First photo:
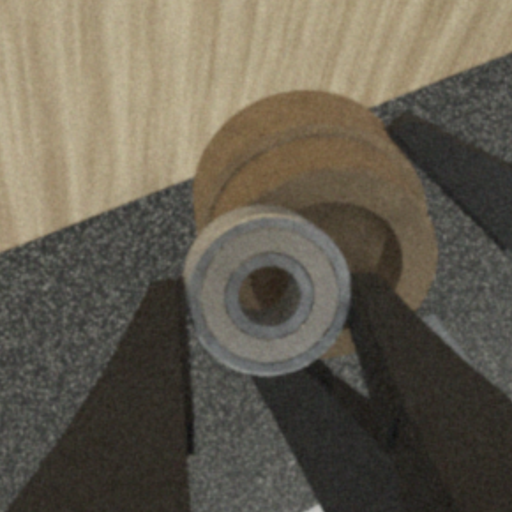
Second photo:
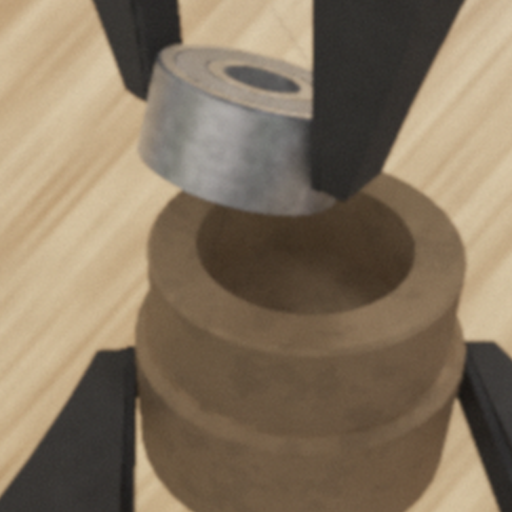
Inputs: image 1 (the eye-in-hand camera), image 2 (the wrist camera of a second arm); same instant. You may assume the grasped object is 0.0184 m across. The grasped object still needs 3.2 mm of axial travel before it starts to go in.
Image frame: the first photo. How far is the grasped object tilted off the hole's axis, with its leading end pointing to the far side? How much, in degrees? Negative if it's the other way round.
18.5
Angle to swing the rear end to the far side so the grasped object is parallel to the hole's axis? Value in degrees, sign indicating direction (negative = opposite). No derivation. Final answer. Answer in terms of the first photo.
18.5
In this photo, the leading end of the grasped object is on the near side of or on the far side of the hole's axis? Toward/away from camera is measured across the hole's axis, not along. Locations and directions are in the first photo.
near side
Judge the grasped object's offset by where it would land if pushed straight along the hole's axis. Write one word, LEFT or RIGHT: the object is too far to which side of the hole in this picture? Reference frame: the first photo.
LEFT
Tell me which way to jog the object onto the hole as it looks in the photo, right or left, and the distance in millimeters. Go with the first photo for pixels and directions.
Right, 8 millimeters
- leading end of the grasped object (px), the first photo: (259, 281)
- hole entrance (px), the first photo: (326, 270)
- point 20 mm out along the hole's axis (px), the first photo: (361, 368)
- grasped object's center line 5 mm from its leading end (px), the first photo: (265, 289)
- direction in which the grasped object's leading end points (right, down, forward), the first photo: [-0.02, -0.19, 0.98]
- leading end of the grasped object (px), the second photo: (237, 169)
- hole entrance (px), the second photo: (304, 242)
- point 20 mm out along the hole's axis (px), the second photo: (322, 28)
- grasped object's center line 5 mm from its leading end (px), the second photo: (251, 116)
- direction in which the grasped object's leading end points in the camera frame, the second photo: [-0.22, 0.85, 0.49]
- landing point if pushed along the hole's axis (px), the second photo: (236, 198)
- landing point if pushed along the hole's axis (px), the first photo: (256, 267)
